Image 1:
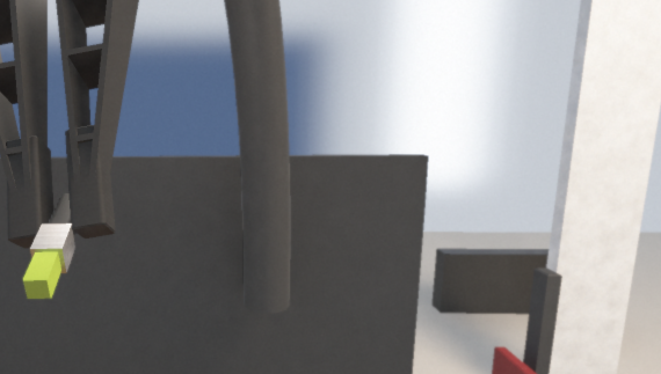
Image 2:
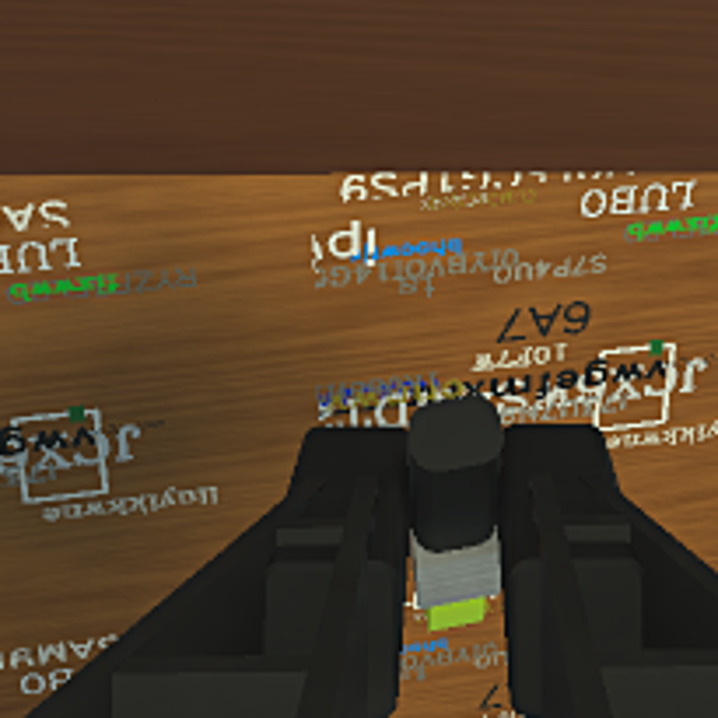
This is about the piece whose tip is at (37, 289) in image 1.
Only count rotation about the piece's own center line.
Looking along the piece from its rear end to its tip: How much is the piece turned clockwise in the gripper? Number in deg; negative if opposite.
-10

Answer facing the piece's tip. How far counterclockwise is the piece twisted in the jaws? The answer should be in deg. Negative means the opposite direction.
-10

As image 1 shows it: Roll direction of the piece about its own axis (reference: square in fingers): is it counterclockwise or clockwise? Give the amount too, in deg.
clockwise, 10 deg

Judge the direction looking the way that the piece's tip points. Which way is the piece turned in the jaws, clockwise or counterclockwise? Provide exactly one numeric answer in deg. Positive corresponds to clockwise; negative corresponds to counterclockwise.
-10
